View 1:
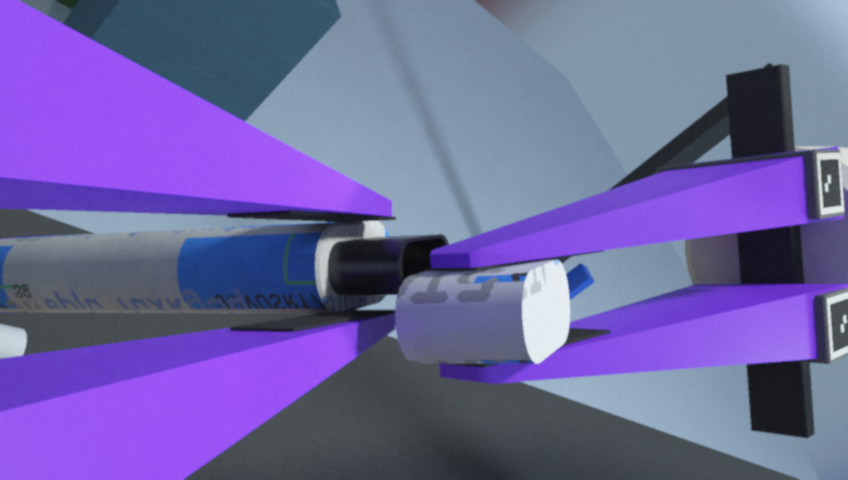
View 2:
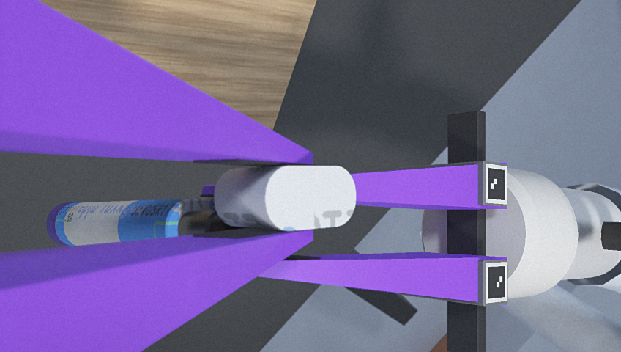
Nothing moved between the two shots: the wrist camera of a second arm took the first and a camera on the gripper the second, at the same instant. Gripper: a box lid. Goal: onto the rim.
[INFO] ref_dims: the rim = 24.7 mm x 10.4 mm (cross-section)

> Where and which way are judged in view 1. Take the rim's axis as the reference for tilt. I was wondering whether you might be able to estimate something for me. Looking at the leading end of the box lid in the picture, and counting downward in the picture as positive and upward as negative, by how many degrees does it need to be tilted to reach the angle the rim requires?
-2°
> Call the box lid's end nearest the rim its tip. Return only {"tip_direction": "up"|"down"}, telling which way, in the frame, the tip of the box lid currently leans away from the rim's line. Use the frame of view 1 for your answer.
{"tip_direction": "down"}
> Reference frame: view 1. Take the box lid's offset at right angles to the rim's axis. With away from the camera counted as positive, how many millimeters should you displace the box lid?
3.2 mm
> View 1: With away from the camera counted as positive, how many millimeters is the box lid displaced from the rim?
-3.2 mm
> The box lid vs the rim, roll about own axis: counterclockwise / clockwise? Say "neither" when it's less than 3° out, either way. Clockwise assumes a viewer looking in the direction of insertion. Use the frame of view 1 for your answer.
neither
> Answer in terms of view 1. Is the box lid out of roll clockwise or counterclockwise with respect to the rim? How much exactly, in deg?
Counterclockwise, 1°
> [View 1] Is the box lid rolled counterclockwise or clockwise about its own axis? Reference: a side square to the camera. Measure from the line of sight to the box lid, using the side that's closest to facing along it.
Counterclockwise
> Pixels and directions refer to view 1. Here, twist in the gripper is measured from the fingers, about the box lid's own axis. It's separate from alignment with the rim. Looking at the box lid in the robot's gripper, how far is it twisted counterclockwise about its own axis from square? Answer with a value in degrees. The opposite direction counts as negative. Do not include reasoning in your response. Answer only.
1
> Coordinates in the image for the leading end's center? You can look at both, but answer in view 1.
[430, 312]
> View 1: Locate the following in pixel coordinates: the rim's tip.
[426, 263]
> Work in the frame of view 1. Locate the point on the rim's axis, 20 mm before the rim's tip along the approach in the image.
[527, 260]
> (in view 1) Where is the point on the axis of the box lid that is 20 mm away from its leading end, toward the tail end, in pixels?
[533, 309]
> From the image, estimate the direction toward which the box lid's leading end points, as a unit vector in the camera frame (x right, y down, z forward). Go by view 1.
[-0.91, 0.06, 0.42]
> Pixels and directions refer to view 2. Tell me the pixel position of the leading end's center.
[259, 196]
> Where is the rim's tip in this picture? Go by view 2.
[243, 228]
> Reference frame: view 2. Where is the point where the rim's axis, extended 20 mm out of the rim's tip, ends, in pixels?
[289, 230]
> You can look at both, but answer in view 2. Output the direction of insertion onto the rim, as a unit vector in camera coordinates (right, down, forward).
[-0.65, 0.05, 0.76]
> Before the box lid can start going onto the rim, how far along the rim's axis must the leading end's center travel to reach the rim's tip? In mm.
2.0 mm
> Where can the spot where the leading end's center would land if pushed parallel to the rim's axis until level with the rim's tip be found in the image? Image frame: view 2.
[255, 196]
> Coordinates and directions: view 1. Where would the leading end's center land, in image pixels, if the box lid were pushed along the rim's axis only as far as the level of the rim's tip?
[420, 312]
